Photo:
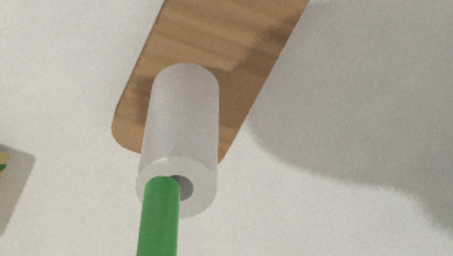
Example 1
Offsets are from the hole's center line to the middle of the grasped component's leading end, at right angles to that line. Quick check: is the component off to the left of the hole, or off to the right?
It's off to the left.
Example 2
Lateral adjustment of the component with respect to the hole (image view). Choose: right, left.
Right
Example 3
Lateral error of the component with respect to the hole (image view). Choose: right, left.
Left
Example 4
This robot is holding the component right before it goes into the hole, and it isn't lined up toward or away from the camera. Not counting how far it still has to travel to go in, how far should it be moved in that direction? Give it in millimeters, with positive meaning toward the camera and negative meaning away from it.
-8.4 mm
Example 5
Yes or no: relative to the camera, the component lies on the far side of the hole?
No
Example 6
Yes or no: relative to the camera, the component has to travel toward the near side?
No
